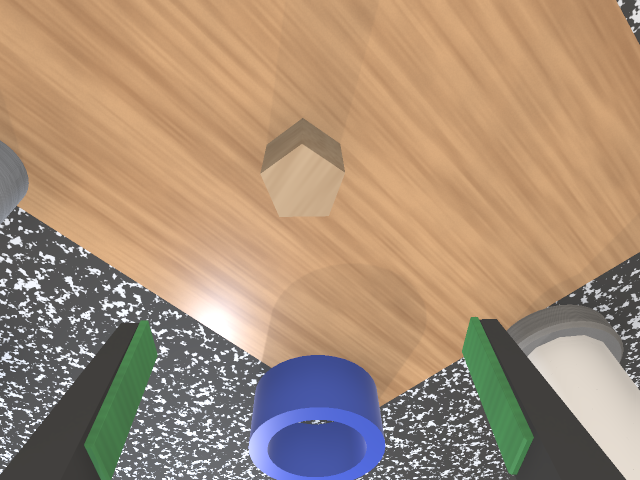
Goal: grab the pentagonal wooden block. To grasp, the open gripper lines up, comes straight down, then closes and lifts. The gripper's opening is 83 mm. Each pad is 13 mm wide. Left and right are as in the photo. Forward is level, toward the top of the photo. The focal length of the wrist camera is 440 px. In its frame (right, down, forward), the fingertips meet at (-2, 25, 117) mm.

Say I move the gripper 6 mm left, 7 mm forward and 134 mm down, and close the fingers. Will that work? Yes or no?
No

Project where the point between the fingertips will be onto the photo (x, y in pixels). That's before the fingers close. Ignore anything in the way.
(298, 135)
